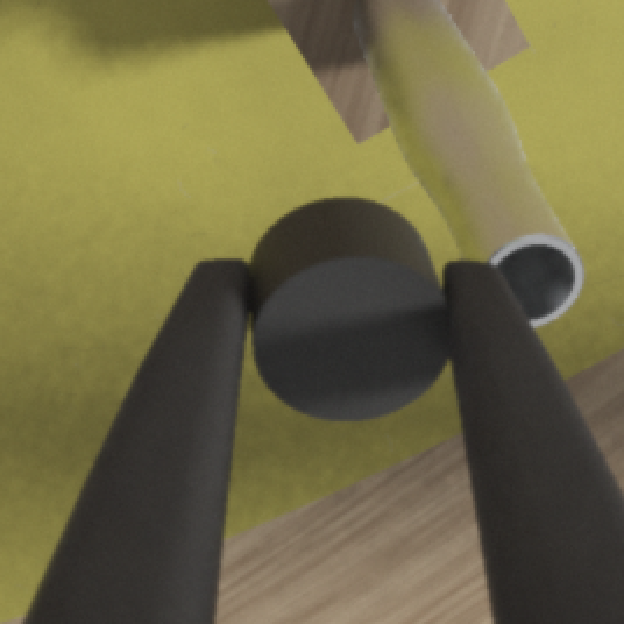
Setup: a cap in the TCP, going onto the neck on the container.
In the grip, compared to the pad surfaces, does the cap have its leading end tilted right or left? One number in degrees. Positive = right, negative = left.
-6
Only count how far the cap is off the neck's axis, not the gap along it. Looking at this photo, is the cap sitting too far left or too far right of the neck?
It's sitting too far left.
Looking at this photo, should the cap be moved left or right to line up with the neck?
It should be moved right.
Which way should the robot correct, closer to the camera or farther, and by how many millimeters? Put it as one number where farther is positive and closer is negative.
+16.6 mm
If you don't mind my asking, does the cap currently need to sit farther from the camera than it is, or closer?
farther
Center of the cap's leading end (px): [339, 276]
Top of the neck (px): [531, 283]
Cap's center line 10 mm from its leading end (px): [352, 335]
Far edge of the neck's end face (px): [545, 324]
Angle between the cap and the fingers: 6 deg
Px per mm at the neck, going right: 9.4
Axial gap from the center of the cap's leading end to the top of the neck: 1.26 cm
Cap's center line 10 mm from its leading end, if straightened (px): [352, 335]
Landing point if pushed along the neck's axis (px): [326, 213]
